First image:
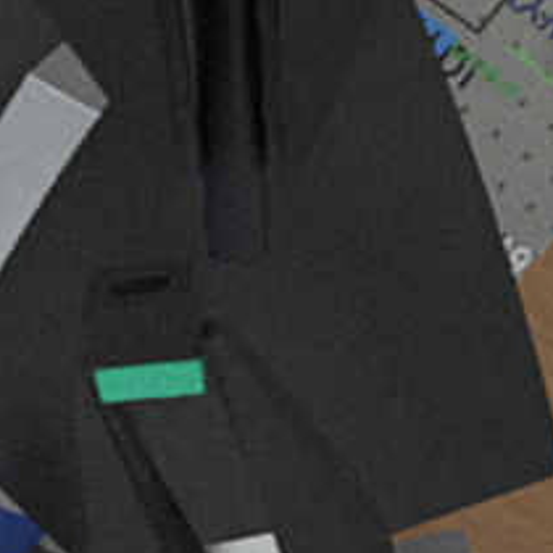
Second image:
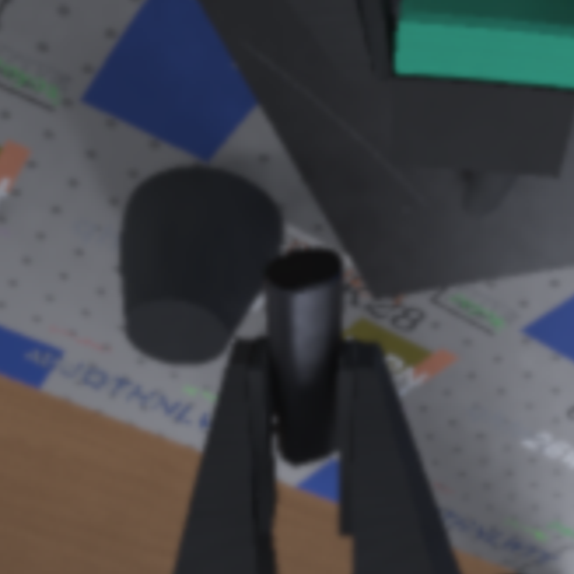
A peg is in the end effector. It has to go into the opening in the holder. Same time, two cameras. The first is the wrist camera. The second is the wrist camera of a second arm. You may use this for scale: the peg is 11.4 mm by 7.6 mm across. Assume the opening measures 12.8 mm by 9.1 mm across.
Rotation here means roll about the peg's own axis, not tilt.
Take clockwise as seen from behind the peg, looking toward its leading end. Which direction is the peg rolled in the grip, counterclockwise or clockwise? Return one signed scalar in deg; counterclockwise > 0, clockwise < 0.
-22

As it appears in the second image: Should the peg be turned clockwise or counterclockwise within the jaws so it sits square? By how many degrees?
22° clockwise

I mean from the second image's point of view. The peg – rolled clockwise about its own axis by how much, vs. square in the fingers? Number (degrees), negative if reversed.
-22
